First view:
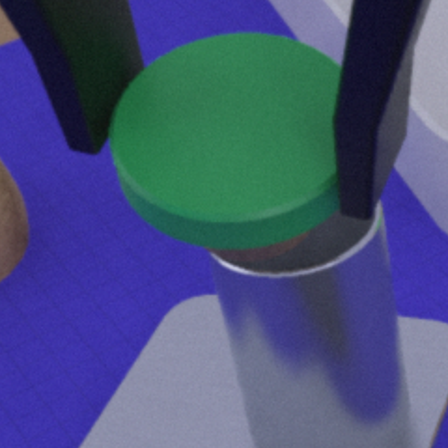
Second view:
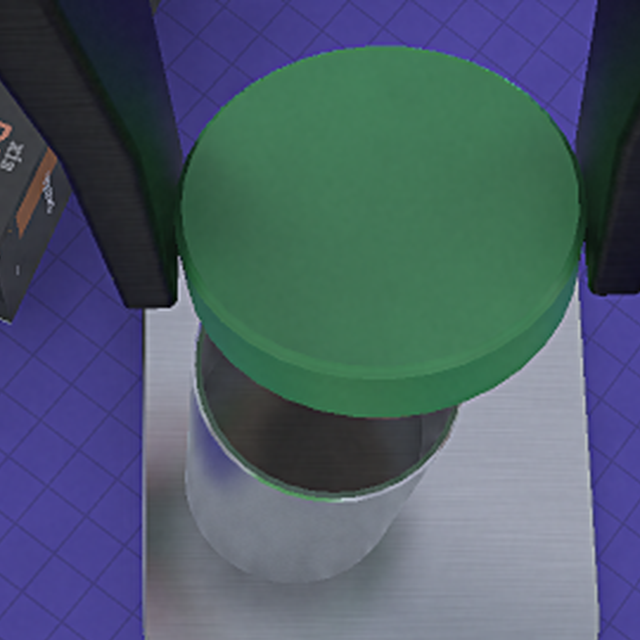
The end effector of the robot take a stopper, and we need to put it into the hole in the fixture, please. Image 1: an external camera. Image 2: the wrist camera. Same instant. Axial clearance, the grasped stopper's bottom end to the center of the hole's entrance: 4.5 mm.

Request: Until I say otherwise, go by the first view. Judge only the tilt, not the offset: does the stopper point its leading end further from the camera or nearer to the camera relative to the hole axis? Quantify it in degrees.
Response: 16° further
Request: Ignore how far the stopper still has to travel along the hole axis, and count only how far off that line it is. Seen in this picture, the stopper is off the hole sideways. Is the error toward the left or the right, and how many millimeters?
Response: Toward the left, 7.5 mm
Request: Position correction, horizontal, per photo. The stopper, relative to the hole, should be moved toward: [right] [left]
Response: Right
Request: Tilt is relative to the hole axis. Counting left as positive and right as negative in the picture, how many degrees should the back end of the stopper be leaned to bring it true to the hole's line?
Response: 2°
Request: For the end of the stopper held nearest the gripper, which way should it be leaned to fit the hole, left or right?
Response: left
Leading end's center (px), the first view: (252, 208)
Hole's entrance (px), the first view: (293, 217)
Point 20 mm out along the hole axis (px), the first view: (277, 136)
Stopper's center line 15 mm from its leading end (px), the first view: (244, 159)
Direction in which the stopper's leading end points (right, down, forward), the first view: [-0.05, 0.63, 0.78]
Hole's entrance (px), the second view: (330, 368)
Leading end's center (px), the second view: (383, 331)
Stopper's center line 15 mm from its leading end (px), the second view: (381, 261)
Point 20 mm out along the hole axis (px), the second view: (349, 311)
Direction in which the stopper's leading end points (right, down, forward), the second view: [0.02, 0.41, 0.91]
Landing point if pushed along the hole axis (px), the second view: (378, 343)
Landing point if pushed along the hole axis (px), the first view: (256, 225)
